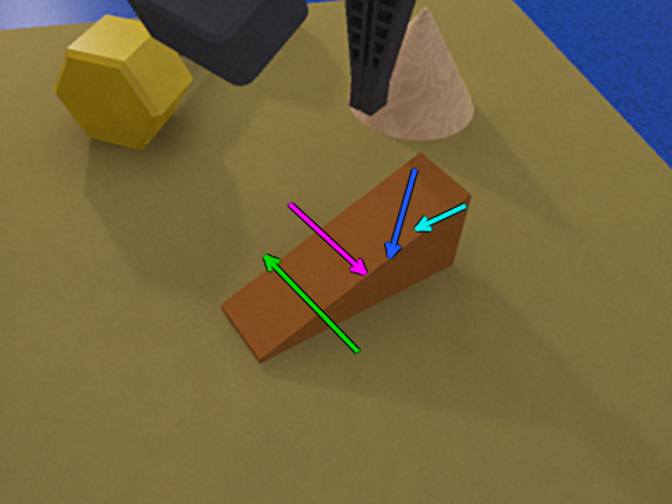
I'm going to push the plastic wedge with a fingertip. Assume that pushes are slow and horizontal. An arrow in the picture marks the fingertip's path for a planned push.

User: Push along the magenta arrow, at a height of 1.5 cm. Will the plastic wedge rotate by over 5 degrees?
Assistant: Yes.
